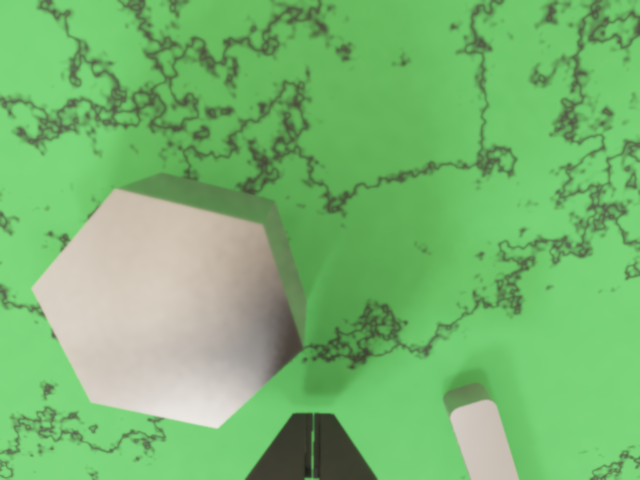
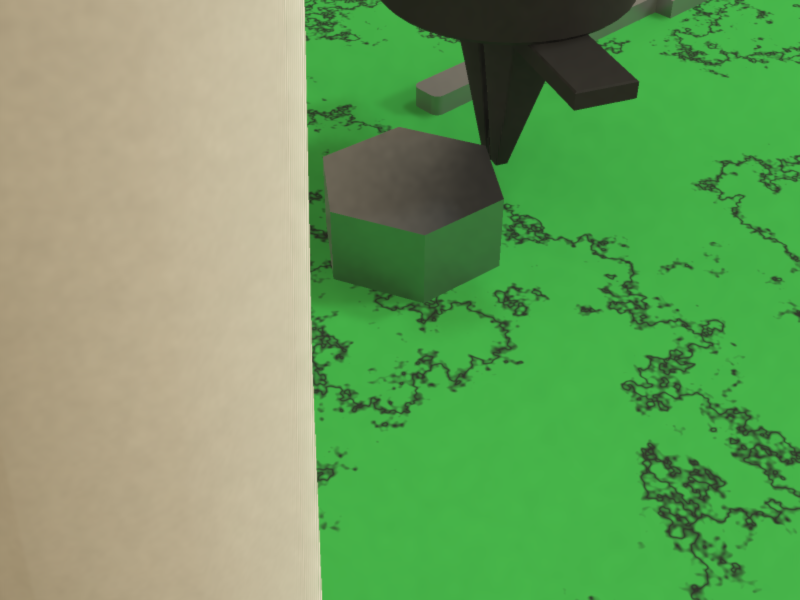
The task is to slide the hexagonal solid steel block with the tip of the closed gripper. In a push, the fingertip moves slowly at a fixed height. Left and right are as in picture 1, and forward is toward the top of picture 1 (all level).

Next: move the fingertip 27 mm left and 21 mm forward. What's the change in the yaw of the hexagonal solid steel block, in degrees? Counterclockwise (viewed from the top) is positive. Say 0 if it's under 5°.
-20

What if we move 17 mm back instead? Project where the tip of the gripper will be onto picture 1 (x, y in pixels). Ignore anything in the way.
[313, 461]

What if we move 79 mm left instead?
[49, 417]

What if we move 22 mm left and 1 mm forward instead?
[240, 413]
